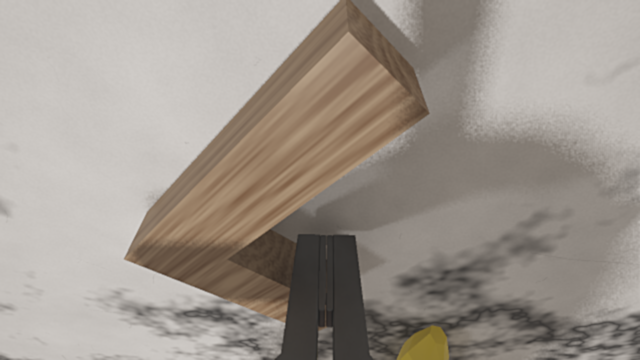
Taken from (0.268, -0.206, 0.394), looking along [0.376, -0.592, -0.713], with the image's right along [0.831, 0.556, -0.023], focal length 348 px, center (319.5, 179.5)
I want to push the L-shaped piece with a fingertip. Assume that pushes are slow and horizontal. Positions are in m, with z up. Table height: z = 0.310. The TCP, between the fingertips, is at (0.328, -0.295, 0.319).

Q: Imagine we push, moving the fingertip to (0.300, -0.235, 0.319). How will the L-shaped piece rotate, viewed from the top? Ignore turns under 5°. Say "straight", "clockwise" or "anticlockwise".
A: anticlockwise

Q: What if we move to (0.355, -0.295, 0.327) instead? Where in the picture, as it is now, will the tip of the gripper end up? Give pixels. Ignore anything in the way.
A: (383, 287)
